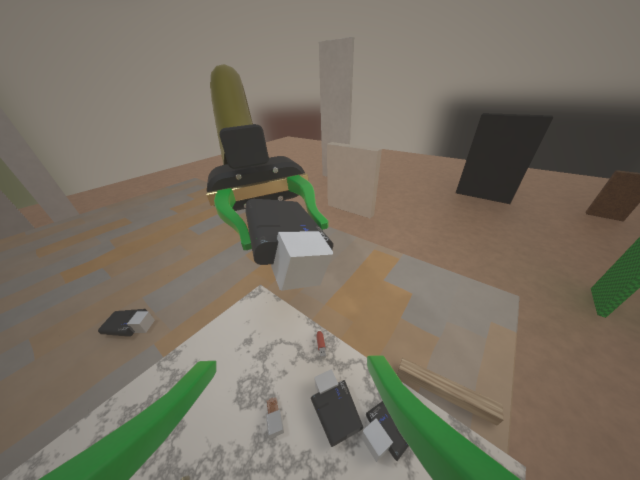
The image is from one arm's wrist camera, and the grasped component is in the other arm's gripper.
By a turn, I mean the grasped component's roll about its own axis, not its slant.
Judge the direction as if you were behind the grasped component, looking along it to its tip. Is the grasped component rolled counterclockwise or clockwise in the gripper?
Counterclockwise
